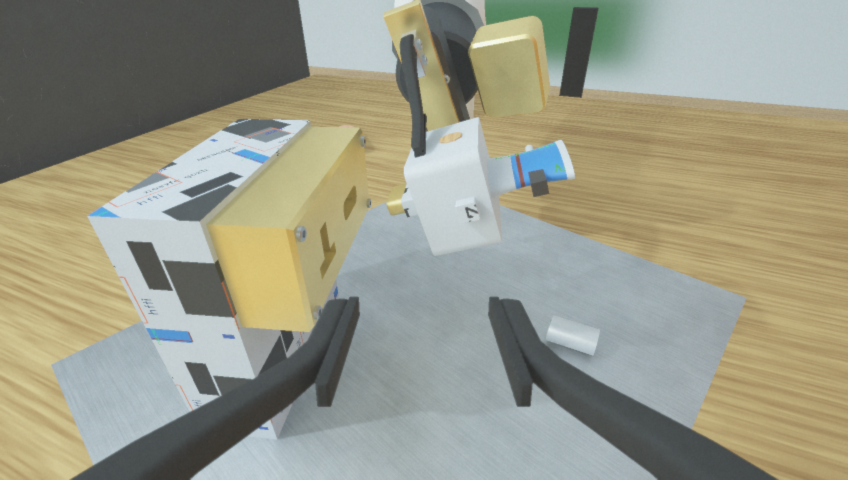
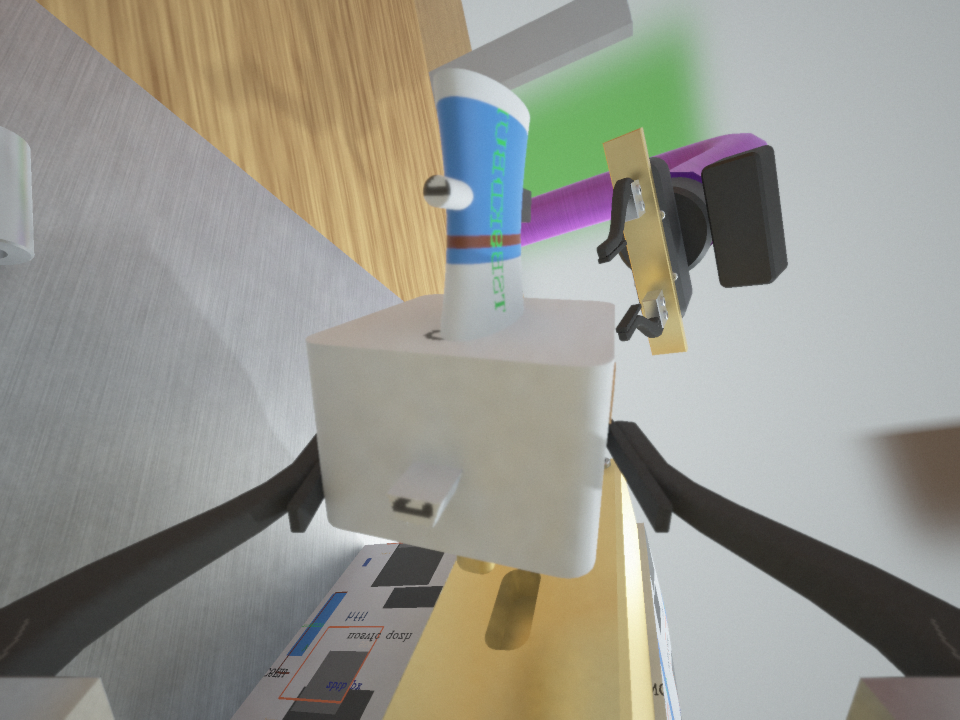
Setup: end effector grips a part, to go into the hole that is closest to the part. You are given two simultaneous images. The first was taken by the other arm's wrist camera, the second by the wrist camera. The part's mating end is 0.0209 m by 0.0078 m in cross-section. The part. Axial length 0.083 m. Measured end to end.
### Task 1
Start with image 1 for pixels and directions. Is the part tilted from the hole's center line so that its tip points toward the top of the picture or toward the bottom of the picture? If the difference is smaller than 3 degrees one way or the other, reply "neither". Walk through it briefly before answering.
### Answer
Tip at (392, 201)
50 mm back along its center line: (492, 176)
If it were straight, that would be at (494, 205)
The difference has a component of 28.2 px toward the top of the picture
At about 2.13 px/mm, that's 28.2 / 2.13 = 13.2 mm
Its rear end leans asin(13.2 / 50) = 15° that way, so its tip points toward the bottom of the picture
Final answer: Down

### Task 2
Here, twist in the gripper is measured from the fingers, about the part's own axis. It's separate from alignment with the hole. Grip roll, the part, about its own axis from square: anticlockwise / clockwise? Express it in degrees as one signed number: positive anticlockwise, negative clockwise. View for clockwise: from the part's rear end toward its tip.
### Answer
-17

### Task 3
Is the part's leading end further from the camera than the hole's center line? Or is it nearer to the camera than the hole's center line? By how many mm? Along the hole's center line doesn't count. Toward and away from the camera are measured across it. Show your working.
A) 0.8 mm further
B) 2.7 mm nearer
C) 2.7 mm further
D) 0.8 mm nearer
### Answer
Image 1: tip at (392, 201), hole at (350, 202)
Image 2: tip at (486, 539), hole at (514, 605)
Let g be the gap along the axis, d the offset away from image 1's camera, and s the offset downward in image 1
s ≈ -1.5 mm
In image 1 it looks 20.3 mm out along the axis: 0.96 g + 0.28 d = 20.3
In image 2 it looks -1.3 mm across the axis (right is positive): -0.81 d - 0.58 s = -1.3
Solving: g = 20.4 mm, d = 2.7 mm
Final answer: C

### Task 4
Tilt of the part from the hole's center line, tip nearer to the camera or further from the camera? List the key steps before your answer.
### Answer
If it were straight, the part would be seen about 80° from end-on
It's seen about 72° from end-on
Its rear end leans 80 - 72 = 8° nearer to the camera, so its tip points further from the camera
Final answer: Further

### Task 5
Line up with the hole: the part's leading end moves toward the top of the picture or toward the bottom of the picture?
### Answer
Down

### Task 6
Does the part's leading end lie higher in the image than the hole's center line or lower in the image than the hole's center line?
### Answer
Higher

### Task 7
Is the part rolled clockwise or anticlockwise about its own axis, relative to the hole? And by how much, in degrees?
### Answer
1 degree clockwise
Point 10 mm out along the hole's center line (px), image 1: (370, 203)
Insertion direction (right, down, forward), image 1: [-0.99, -0.05, 0.10]
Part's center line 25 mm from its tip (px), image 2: (486, 435)
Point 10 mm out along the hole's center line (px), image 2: (502, 569)
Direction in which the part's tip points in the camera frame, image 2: [0.00, 0.96, 0.29]
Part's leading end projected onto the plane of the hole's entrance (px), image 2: (511, 616)
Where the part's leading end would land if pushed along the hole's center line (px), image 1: (352, 199)

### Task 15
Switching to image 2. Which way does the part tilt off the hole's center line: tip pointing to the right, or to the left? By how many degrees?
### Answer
15 degrees left

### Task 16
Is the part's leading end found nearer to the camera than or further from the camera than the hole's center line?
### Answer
Nearer

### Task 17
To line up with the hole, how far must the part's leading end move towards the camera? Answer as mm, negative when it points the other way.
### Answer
-2.8
